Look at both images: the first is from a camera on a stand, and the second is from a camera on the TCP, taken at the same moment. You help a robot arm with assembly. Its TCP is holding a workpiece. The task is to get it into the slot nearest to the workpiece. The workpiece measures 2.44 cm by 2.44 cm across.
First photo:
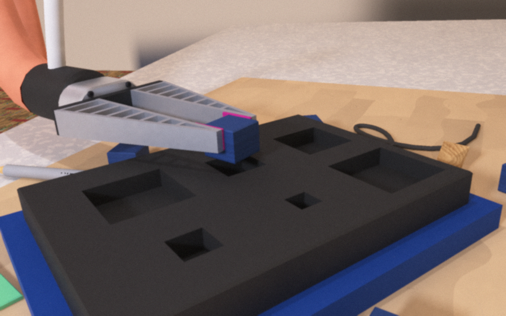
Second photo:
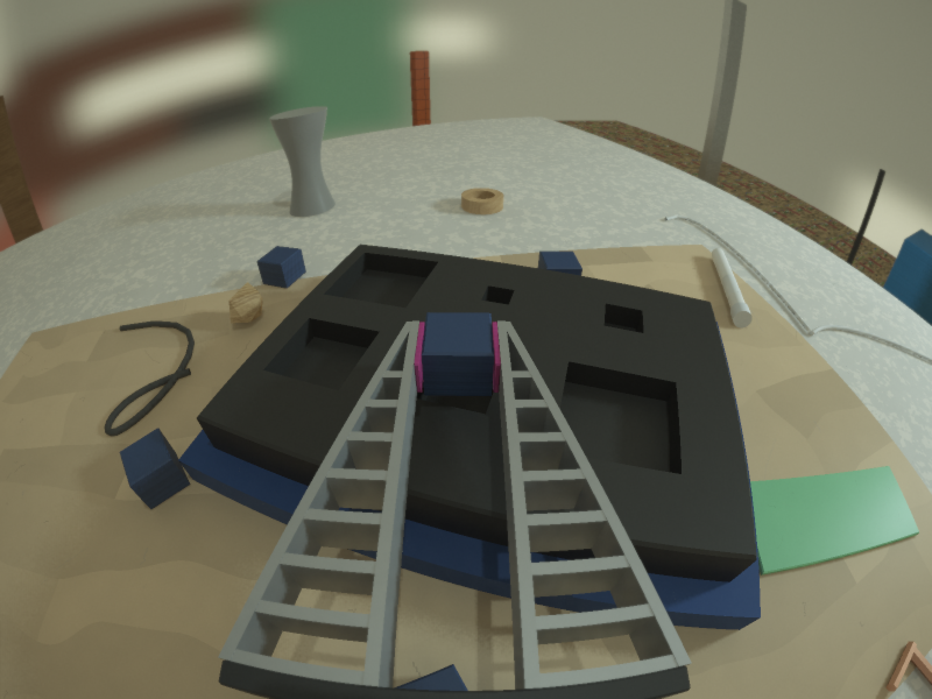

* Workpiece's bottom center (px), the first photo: (232, 153)
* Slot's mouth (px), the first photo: (235, 163)
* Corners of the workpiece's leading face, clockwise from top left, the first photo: (206, 156), (230, 144), (258, 151), (234, 164)
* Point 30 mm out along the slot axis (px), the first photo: (232, 117)
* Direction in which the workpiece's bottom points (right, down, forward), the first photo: [0.04, 0.92, 0.39]
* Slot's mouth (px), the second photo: (460, 380)
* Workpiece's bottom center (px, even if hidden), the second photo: (458, 374)
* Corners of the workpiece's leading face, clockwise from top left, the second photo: (430, 354), (486, 355), (489, 395), (426, 395)
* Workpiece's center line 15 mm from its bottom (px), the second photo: (458, 344)
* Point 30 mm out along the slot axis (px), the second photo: (459, 319)
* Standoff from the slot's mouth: 5.7 mm
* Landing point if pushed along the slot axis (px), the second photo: (458, 384)
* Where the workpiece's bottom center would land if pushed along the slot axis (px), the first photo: (233, 162)

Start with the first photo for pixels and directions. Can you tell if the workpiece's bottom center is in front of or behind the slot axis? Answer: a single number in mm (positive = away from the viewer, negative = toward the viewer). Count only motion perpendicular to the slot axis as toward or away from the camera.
2.0

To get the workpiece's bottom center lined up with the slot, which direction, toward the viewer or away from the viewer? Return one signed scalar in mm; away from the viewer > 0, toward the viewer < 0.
-2.0

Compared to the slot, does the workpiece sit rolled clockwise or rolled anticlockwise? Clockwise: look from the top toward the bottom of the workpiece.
Anticlockwise

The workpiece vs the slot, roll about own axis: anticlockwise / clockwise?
Anticlockwise

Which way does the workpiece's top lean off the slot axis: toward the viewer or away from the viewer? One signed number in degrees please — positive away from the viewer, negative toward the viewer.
-1

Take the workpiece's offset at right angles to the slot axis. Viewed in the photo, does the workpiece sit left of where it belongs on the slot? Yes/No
Yes

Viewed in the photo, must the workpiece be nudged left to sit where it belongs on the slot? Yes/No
No

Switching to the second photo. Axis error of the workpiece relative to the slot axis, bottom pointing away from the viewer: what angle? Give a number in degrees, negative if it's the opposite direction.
0

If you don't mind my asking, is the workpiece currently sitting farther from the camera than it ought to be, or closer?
closer
